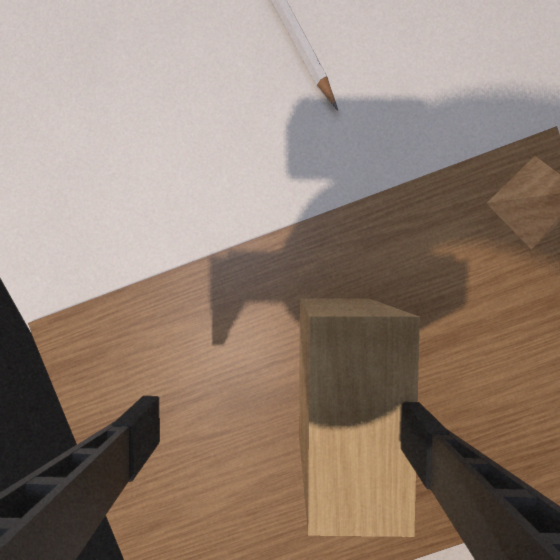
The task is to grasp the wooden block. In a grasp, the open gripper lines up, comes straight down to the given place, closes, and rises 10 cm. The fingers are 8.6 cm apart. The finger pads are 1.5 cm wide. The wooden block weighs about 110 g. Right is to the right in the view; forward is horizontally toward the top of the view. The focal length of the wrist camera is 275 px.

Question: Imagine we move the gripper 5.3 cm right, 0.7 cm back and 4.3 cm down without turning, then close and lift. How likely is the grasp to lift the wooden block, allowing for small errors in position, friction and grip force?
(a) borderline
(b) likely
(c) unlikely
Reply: a

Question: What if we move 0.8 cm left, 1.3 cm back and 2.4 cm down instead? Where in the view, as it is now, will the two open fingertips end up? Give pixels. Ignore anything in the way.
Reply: [166, 419] and [359, 424]

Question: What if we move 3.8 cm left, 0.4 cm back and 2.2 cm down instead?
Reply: [97, 398] and [291, 403]
